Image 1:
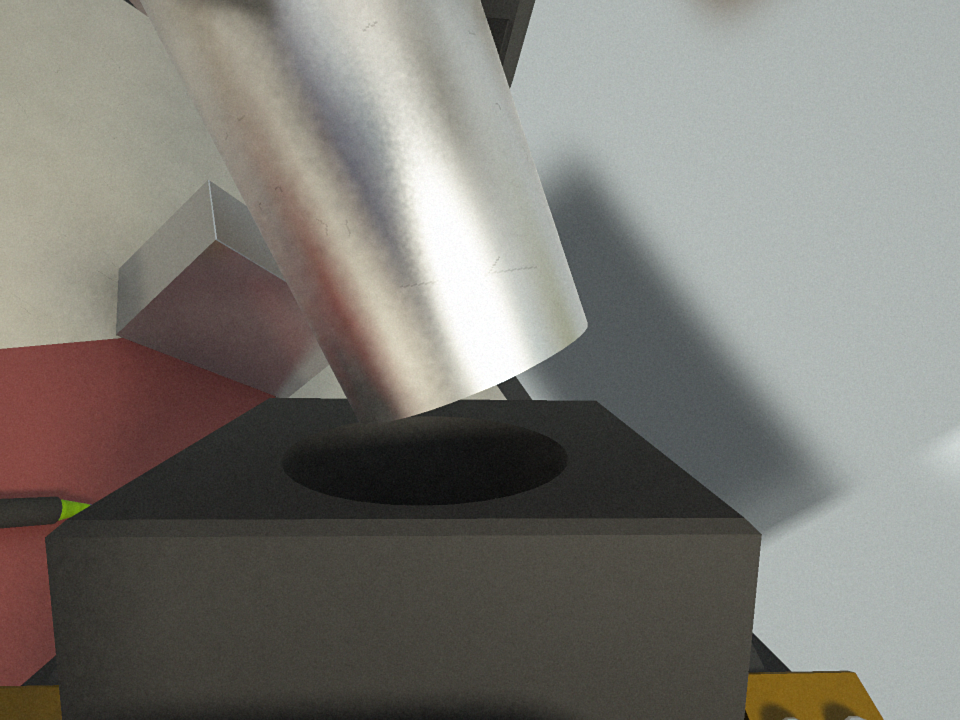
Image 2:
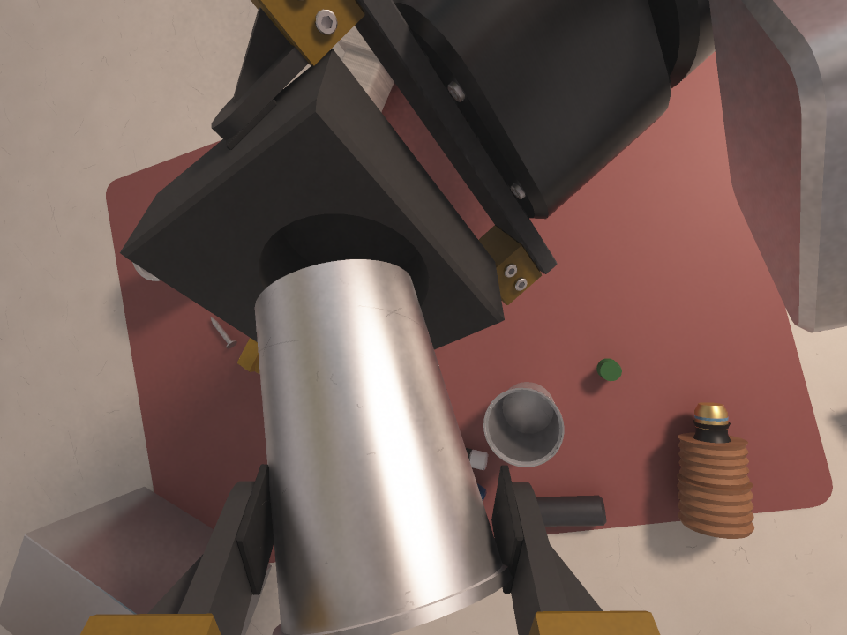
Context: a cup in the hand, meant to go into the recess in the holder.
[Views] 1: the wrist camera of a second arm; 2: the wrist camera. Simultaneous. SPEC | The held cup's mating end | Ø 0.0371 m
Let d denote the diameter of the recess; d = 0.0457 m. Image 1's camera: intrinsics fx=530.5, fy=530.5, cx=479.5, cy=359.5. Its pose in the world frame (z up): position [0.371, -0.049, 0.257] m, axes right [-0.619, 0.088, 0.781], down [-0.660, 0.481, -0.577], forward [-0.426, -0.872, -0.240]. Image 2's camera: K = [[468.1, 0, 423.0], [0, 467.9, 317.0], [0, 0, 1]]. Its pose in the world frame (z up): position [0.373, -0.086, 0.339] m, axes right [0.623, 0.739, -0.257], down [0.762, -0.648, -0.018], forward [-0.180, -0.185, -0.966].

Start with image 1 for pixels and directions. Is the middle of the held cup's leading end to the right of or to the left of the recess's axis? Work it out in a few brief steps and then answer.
Tip at (471, 367), recess at (428, 449)
Gap along the axis ≈ 14.6 mm
Pushed straight in, it lands at (469, 459)
Its miss has a component of 41.5 px right
Scale that way ≈ 6.22 px/mm
Offset = 41.5 / 6.22 = 6.7 mm
Final answer: Right
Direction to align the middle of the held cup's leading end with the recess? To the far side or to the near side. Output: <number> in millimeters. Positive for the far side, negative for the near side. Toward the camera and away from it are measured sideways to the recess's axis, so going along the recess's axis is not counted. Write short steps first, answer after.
Image 1: tip at (471, 367), recess at (428, 449)
Image 2: tip at (336, 300), recess at (345, 282)
Let g be the gap along the axis, d the offset away from image 1's camera, and s the offset to the right in image 1
s ≈ 6.7 mm
In image 1 it looks 12.3 mm out along the axis: 0.95 g + 0.3 d - 0.01 s = 12.3
In image 2 it looks -1.4 mm across the axis (right is positive): -0.68 d - 0.73 s = -1.4
Solving: g = 14.6 mm, d = -5.1 mm
Final answer: 5.1
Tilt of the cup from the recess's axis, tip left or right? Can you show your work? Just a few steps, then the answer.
Tip at (471, 367)
50 mm back along its center line: (332, 38)
If it were straight, that would be at (477, 14)
The difference has a component of 145.1 px left
At about 7.24 px/mm, that's 145.1 / 7.24 = 20.0 mm
Its back end leans asin(20.0 / 50) = 24° that way, so its tip points right
Final answer: Right
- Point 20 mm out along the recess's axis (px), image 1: (429, 328)
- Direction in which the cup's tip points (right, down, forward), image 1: [0.38, 0.91, 0.16]
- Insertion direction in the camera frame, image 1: [-0.02, 0.99, 0.13]
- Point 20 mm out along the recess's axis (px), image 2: (337, 340)
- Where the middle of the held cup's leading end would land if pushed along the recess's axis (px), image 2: (343, 259)
